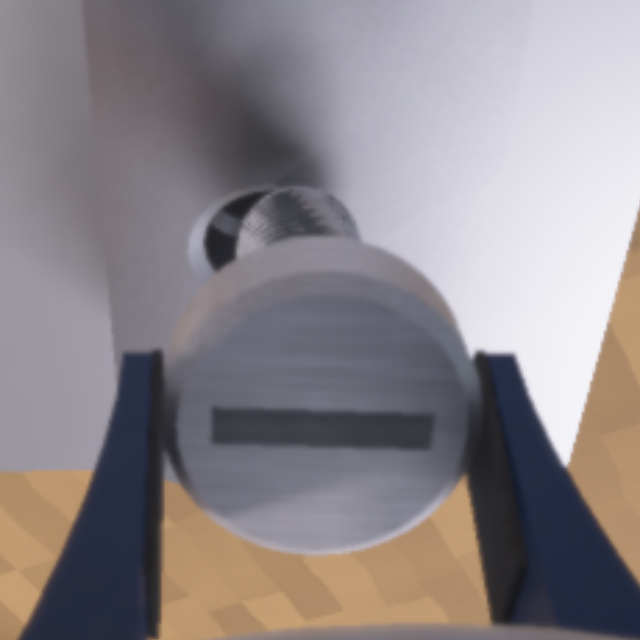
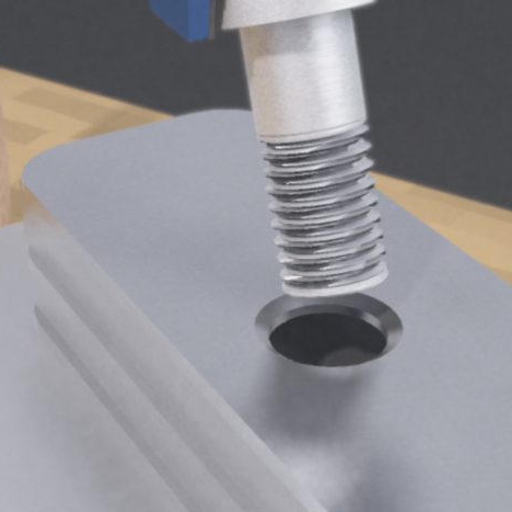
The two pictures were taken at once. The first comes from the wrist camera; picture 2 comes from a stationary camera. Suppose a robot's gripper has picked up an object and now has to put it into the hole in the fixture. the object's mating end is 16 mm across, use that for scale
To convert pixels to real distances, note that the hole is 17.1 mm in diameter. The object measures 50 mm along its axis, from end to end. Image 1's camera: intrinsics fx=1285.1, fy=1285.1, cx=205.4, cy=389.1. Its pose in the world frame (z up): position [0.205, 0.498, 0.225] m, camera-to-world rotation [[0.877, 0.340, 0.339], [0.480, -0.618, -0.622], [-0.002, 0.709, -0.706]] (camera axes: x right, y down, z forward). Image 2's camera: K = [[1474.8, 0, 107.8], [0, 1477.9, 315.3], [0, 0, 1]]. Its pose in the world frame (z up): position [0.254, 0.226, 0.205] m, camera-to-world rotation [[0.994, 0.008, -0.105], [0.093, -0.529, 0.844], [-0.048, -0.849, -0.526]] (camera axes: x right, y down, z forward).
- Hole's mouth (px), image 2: (328, 326)

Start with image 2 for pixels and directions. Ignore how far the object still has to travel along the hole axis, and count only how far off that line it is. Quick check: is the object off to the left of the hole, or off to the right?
It's off to the right.

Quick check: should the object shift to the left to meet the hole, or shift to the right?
It should shift to the left.

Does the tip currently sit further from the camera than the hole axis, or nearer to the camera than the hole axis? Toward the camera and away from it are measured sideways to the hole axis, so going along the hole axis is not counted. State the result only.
Further

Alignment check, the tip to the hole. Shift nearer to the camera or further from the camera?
Nearer
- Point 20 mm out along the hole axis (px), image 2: (332, 201)
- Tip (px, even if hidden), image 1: (297, 242)

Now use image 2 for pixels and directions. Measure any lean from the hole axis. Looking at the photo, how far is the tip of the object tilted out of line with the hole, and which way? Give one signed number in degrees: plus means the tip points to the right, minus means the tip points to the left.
10°

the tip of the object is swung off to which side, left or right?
right
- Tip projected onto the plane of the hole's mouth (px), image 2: (334, 305)
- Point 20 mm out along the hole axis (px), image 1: (272, 353)

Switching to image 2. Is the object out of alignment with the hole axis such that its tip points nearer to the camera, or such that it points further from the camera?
Nearer

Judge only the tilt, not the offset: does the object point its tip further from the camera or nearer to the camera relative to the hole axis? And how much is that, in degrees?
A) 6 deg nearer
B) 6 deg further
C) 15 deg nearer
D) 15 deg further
C
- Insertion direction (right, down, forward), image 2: [0.05, 0.85, 0.53]
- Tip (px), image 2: (335, 283)
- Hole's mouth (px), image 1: (267, 250)
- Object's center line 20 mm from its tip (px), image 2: (314, 148)
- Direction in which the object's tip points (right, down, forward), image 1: [0.02, -0.45, 0.89]
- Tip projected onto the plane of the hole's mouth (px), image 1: (296, 224)

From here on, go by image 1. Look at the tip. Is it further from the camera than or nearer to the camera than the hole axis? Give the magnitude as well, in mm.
4 mm nearer

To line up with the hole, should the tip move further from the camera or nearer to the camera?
Further

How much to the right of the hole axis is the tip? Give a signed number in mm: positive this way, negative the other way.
+4

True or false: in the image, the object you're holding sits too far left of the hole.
False
